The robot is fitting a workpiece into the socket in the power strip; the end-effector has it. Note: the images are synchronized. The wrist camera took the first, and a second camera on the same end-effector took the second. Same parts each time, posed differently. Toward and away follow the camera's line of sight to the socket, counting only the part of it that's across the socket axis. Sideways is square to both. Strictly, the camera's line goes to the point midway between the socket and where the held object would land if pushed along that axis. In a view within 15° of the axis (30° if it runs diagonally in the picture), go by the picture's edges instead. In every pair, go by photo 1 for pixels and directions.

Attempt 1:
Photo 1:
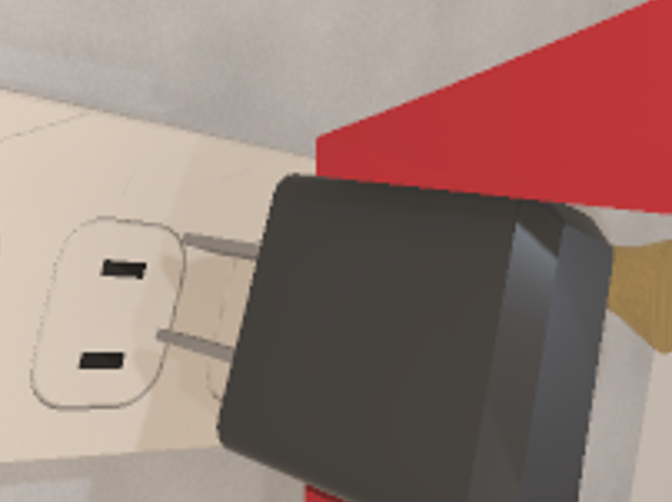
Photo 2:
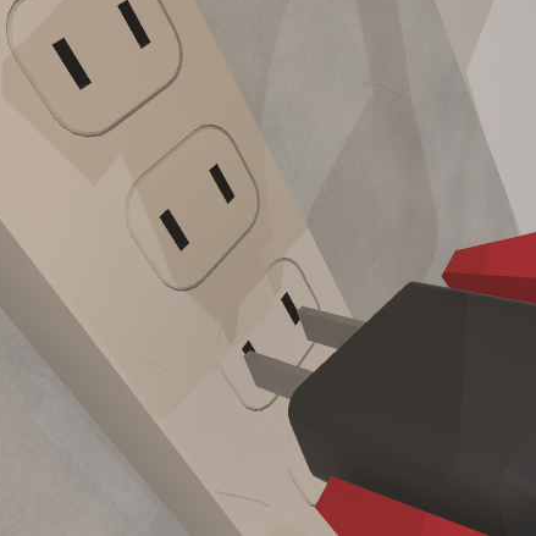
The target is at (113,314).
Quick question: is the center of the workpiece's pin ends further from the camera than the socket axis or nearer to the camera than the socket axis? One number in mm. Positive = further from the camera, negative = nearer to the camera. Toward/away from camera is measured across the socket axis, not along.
+2
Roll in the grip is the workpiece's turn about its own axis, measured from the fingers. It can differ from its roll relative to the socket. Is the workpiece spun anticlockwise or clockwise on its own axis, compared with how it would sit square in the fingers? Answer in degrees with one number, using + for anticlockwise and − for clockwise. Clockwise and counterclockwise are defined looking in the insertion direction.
-18
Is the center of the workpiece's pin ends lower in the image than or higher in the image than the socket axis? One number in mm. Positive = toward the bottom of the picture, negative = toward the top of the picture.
-7
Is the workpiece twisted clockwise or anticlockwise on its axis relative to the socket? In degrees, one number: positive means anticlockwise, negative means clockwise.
-8
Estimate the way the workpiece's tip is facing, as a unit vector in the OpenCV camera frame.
[-0.68, 0.02, 0.73]
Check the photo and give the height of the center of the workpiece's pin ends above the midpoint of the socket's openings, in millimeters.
9

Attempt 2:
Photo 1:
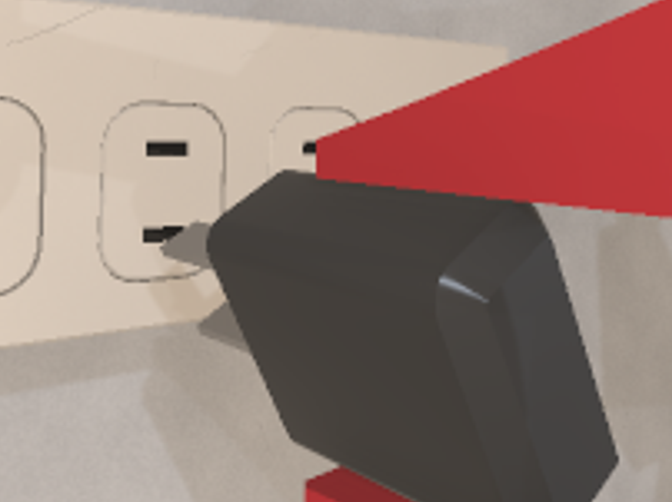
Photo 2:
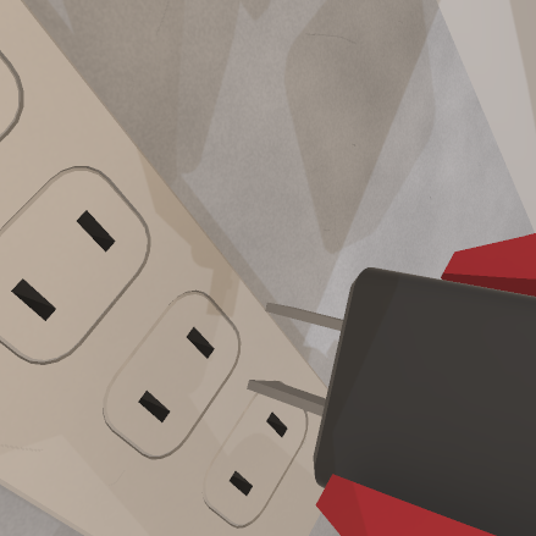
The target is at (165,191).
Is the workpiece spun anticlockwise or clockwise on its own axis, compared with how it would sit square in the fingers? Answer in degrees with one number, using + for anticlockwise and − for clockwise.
+30
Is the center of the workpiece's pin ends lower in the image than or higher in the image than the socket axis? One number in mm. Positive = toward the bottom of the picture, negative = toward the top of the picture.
+11
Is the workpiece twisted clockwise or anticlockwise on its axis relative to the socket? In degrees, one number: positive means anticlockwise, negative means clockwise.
+30
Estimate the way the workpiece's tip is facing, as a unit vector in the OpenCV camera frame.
[-0.64, -0.01, 0.77]
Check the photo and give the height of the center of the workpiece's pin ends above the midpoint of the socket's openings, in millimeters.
12

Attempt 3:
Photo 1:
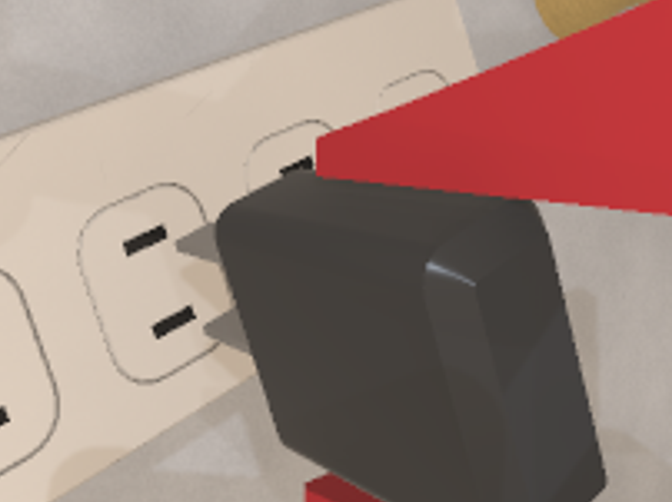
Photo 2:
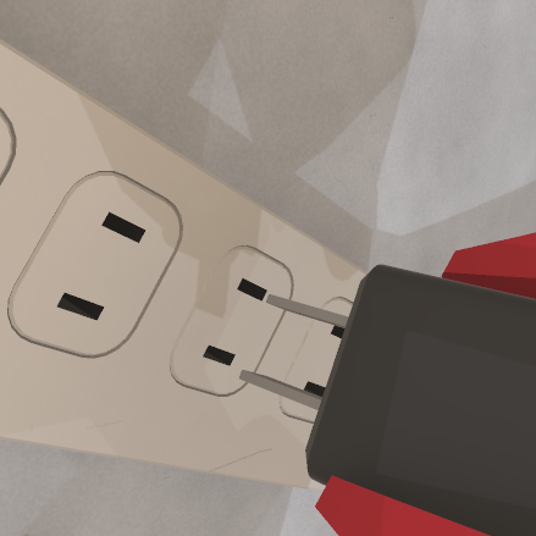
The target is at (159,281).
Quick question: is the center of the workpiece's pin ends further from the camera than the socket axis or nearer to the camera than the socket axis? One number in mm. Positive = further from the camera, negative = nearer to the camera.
+2
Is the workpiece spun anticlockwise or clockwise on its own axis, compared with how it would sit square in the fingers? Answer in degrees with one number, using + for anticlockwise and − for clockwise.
+22
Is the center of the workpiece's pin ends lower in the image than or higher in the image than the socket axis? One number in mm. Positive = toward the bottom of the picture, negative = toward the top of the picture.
-1
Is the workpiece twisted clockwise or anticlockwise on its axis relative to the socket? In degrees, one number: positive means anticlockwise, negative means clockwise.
+3
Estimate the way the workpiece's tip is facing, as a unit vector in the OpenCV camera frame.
[-0.59, 0.00, 0.81]
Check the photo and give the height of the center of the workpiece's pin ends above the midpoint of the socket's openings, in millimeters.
10

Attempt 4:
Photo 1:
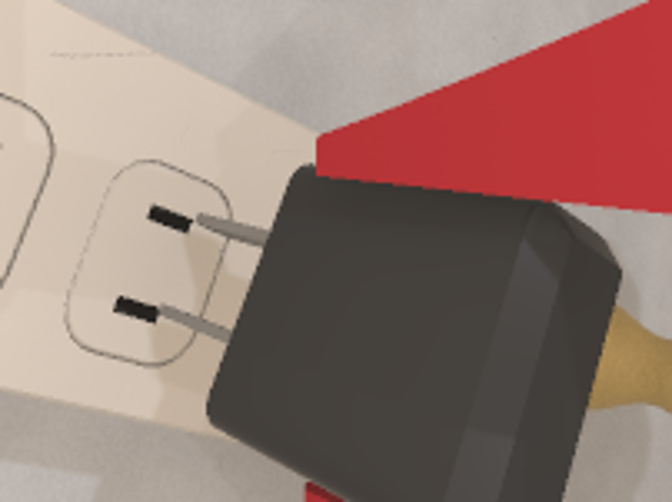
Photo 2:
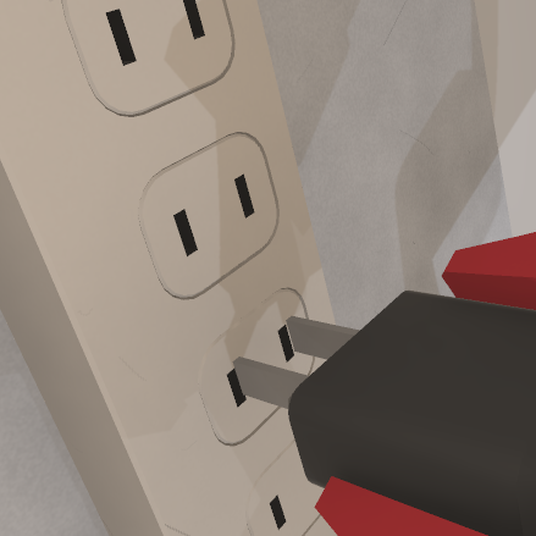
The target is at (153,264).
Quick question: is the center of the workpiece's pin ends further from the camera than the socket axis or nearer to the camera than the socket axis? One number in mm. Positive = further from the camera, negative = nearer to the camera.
+4
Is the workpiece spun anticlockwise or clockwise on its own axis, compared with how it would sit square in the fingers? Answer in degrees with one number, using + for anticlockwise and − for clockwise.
-23
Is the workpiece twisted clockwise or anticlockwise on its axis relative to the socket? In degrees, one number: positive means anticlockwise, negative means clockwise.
-3
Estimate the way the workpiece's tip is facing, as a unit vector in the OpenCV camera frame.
[-0.65, -0.04, 0.76]
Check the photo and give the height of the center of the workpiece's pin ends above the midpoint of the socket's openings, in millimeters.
3

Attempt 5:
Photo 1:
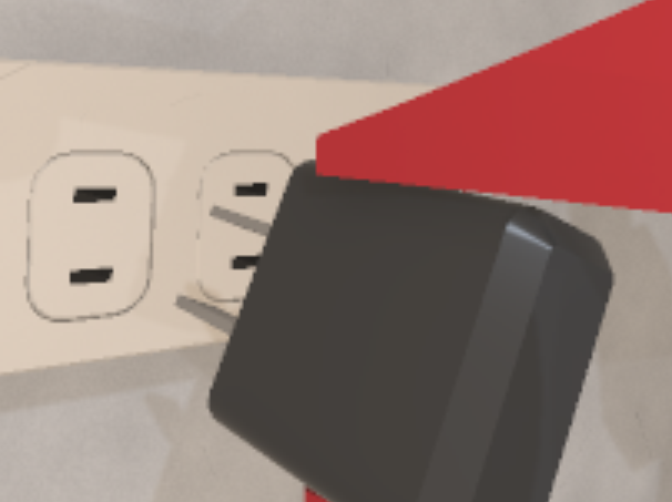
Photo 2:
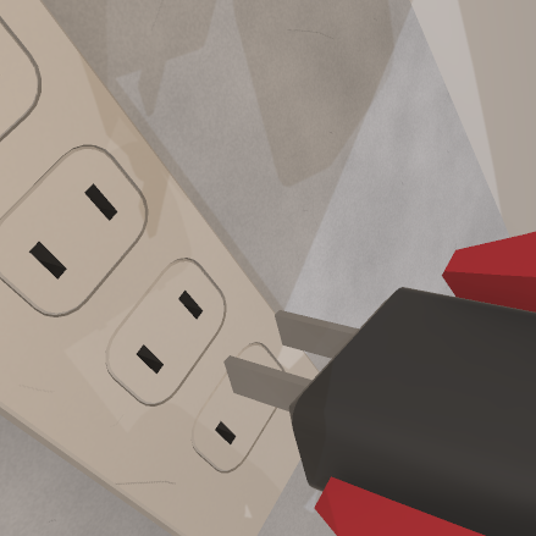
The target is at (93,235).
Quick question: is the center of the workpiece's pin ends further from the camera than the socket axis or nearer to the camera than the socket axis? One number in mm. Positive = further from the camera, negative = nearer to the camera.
+5
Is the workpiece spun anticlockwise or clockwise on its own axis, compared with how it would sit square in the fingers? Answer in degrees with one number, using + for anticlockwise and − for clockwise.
-20
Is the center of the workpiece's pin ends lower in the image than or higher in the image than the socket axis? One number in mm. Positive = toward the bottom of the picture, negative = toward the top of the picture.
-2
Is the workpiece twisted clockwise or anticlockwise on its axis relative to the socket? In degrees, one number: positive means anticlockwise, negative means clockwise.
-20
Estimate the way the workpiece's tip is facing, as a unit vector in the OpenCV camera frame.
[-0.57, -0.06, 0.82]
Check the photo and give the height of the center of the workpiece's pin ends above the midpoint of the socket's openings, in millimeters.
26
